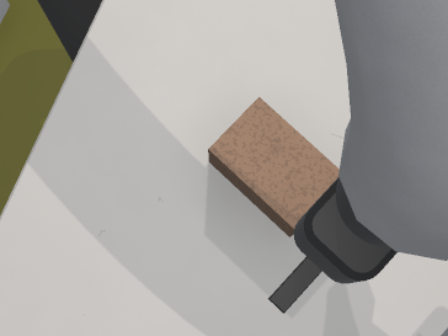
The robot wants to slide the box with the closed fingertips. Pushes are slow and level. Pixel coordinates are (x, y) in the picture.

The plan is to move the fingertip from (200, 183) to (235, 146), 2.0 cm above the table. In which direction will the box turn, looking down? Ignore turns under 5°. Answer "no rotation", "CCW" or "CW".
CW
